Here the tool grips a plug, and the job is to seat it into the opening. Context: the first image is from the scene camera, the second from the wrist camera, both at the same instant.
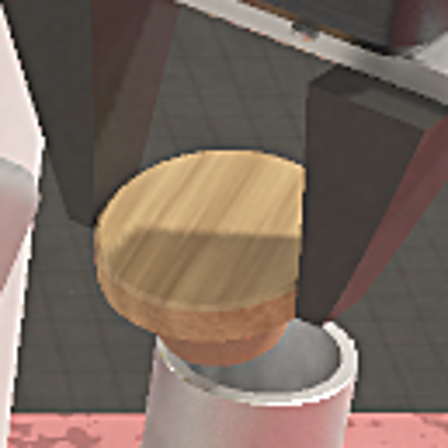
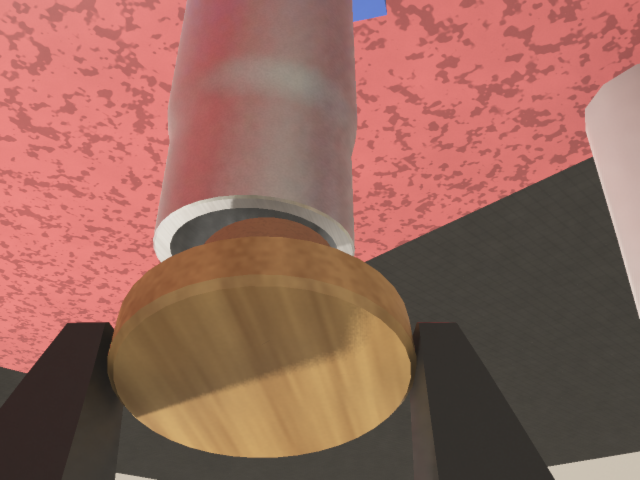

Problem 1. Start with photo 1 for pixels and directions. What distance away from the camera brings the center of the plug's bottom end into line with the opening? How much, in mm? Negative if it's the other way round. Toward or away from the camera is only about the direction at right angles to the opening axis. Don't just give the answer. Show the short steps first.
Photo 1: leading end at (222, 322), opening at (257, 348)
Photo 2: leading end at (267, 270), opening at (255, 255)
Let g be the gap along the axis, d the offset away from photo 1's camera, and s the offset to the right in photo 1
s ≈ -7.4 mm
In photo 1 it looks 3.8 mm out along the axis: 0.86 g + 0.52 d = 3.8
In photo 2 it looks 2.3 mm across the axis (right is positive): 0.58 d - 0.81 s = 2.3
Solving: g = 8.3 mm, d = -6.4 mm
Answer: 6.4
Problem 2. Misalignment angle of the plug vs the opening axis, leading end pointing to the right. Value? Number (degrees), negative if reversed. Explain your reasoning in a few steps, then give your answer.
Leading end at (222, 322)
20 mm back along its center line: (217, 240)
If it were straight, that would be at (237, 228)
The difference has a component of 17.8 px to the left
At about 5.47 px/mm, that's 17.8 / 5.47 = 3.3 mm
Its rear end leans asin(3.3 / 20) = 9° that way, so its leading end points to the right
Answer: 9
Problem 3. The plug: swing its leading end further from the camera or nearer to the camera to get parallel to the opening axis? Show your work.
If it were straight, the plug would be seen about 59° from end-on
It's seen about 48° from end-on
Its rear end leans 59 - 48 = 11° nearer to the camera, so its leading end points further from the camera
Answer: Nearer
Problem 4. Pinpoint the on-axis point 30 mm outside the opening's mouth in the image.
(281, 208)
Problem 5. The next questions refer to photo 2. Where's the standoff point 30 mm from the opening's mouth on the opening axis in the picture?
(245, 409)
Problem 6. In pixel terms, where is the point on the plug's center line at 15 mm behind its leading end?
(265, 339)
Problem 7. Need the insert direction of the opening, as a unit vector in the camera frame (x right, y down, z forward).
[0.00, -0.85, 0.53]
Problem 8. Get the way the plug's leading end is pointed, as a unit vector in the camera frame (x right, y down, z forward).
[-0.05, -0.68, 0.73]
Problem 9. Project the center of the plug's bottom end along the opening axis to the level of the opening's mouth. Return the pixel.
(269, 229)
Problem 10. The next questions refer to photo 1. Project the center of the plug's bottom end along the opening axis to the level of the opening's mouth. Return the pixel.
(215, 360)
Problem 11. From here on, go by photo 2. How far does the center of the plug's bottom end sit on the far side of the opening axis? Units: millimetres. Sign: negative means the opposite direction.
-9.5
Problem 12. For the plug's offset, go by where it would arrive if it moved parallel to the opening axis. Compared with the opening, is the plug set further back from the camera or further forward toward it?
Further forward
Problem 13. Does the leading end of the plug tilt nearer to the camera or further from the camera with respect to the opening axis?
Further
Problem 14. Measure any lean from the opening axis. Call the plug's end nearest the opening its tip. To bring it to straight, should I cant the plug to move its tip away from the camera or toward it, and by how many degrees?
Tip toward the camera, 15°
